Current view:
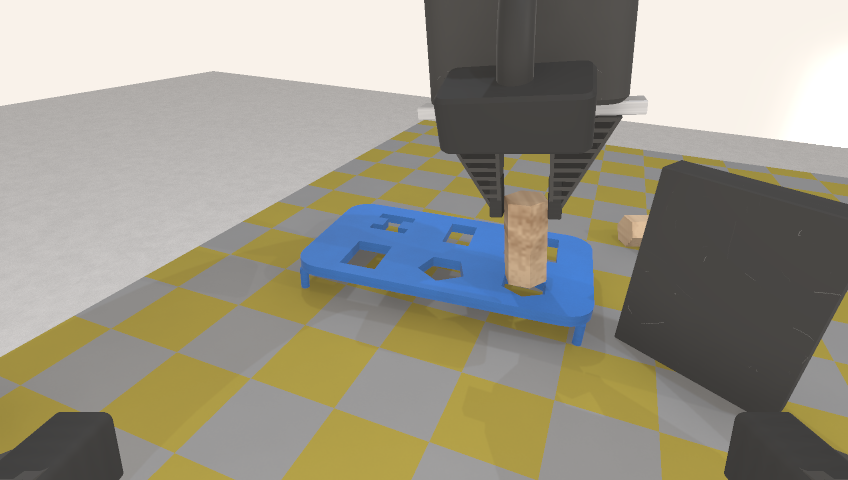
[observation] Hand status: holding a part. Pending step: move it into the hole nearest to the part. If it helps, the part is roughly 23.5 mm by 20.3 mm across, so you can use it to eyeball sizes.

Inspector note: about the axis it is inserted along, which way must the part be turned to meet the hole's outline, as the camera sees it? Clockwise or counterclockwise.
clockwise
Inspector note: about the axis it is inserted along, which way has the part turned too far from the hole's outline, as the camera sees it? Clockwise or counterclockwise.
counterclockwise
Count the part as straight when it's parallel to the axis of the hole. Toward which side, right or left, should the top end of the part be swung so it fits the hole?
right
